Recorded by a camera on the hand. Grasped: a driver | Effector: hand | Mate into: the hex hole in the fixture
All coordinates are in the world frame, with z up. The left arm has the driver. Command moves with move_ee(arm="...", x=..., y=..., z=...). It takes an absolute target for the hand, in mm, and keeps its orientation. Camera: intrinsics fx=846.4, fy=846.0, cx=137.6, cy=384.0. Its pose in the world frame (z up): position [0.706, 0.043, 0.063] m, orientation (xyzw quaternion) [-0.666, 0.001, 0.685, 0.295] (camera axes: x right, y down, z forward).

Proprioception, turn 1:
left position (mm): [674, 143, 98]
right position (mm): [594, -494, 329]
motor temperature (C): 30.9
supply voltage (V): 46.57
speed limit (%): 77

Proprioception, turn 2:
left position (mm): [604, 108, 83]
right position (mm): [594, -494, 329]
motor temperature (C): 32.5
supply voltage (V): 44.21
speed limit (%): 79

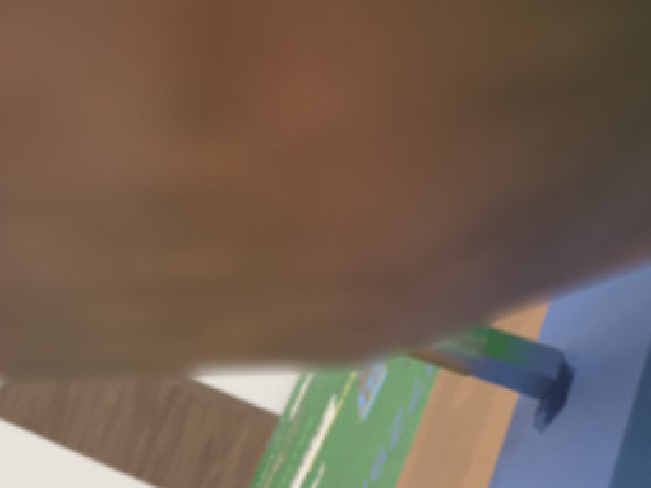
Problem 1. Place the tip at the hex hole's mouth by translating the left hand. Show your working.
Now at [604, 108, 83]
Move by [2, -4, 0]
x: 604 + 2 = 606
y: 108 - 4 = 104
z: 83 + 0 = 83
So: move_ee(arm="left", x=606, y=104, z=83)
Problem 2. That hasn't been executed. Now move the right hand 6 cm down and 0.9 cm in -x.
move_ee(arm="right", x=585, y=-494, z=269)
